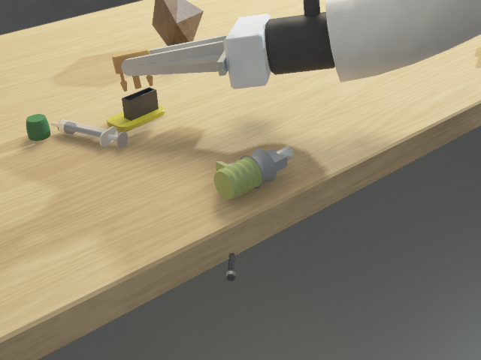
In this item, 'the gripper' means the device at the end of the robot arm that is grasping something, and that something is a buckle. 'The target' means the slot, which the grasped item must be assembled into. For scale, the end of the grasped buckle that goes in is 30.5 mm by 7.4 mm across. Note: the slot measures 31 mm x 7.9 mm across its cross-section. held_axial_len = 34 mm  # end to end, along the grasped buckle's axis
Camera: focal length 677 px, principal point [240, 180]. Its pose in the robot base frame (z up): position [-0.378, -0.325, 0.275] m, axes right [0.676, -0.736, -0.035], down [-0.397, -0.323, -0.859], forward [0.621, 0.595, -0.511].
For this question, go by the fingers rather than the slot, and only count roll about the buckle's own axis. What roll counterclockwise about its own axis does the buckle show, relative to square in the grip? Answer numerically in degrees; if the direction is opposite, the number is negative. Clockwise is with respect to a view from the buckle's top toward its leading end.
20
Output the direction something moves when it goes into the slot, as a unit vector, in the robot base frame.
[0.00, 0.00, -1.00]
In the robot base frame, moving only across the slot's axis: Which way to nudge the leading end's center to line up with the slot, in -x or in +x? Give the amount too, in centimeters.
0.18 cm -x
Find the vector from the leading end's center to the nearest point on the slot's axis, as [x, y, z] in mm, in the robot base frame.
[-1.8, -2.7, 0.0]
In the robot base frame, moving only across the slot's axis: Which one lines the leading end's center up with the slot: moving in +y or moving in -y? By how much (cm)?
0.27 cm -y
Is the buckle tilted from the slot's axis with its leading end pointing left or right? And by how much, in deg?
6° right
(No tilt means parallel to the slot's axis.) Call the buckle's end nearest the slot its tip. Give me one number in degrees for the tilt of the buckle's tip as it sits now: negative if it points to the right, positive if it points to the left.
-6°
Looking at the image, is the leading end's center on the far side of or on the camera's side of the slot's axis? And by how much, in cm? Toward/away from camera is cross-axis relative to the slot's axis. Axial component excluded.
Unclear from this view: probably between 0.20 cm to the far side and 1.20 cm to the far side. A closer look or another angle would help.
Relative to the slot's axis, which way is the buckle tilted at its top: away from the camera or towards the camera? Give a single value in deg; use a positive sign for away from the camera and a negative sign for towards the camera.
7
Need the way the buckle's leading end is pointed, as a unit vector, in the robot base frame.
[0.00, -0.16, -0.99]
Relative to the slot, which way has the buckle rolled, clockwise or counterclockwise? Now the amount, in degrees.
34° clockwise
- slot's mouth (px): [139, 93]
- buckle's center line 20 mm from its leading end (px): [133, 67]
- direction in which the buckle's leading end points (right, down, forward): [0.15, 0.90, 0.41]
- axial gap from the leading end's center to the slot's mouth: 0.48 cm
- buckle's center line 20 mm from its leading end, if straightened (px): [135, 67]
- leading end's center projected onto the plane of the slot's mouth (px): [138, 92]
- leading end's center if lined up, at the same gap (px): [138, 89]
